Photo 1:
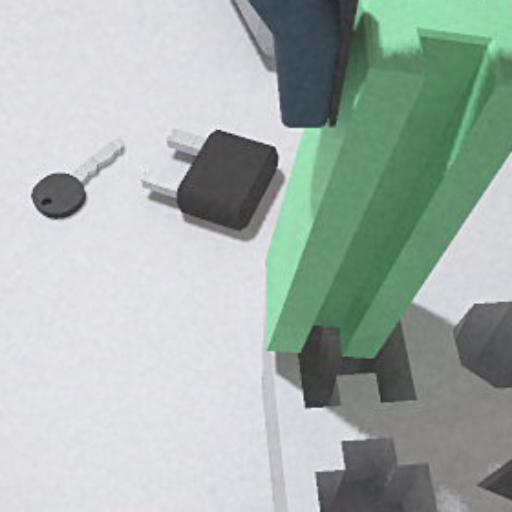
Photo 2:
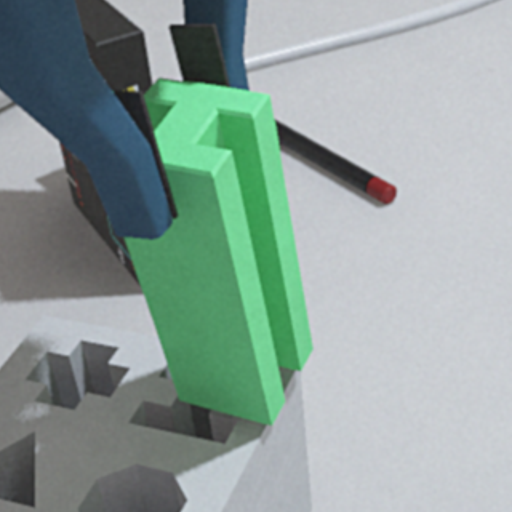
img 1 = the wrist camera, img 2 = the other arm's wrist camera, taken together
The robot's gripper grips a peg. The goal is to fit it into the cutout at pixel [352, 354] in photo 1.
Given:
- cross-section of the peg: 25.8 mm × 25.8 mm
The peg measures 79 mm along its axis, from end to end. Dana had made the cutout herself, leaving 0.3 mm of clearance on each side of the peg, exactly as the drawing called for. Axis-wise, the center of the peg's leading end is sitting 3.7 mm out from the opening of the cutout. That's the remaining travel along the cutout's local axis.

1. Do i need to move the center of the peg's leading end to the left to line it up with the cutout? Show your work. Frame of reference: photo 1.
Leading end at x=317, y=309, cutout at x=352, y=354
Gap along the axis ≈ 3.7 mm
Pushed straight in, it lands at x=316, y=317
Its miss has a component of 43.3 px to the left
Scale that way ≈ 4.1 px/mm
Offset = 43.3 / 4.1 = 10.6 mm
=> No

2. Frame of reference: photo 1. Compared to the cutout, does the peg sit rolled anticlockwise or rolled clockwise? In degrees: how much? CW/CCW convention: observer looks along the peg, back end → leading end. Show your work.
Across its leading end, its midline runs from x=268, y=305 to x=365, y=313
Matched to the cutout, that would run from x=268, y=308 to x=365, y=310
So it's rolled about 5° clockwise
=> Clockwise, 5 degrees

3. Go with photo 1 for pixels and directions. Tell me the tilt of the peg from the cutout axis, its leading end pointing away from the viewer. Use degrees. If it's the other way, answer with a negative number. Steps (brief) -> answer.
If it were straight, the peg would be seen about 33° from end-on
It's seen about 36° from end-on
Its back end leans 36 - 33 = 3° away from the viewer, so its leading end points toward the viewer
=> -3

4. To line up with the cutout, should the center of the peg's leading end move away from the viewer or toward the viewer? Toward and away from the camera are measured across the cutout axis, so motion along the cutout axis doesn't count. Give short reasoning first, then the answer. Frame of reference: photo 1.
Photo 1: leading end at x=317, y=309, cutout at x=352, y=354
Photo 2: leading end at x=247, y=376, cutout at x=197, y=398
Let g be the gap along the axis, d the offset away from photo 1's camera, and s the offset to the right in photo 1
s ≈ -10.6 mm
In photo 1 it looks 8.5 mm out along the axis: 0.49 g + 0.87 d + 0.06 s = 8.5
In photo 2 it looks 3.3 mm out along the axis: 0.74 g - 0.5 d - 0.44 s = 3.3
Solving: g = 3.8 mm, d = 8.4 mm
=> Toward

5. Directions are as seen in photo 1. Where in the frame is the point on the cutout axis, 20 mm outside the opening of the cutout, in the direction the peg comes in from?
x=364, y=310

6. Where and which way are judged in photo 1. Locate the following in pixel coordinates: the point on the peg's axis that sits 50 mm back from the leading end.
x=385, y=160

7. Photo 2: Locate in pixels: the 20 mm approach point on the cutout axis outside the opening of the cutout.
x=186, y=337

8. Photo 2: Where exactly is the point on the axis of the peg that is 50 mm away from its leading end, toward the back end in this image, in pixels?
x=210, y=229

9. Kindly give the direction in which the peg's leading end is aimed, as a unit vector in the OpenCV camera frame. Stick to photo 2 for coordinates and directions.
[0.14, 0.63, 0.76]

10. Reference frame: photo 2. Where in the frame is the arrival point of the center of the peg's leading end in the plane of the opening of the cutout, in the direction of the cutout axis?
x=248, y=386
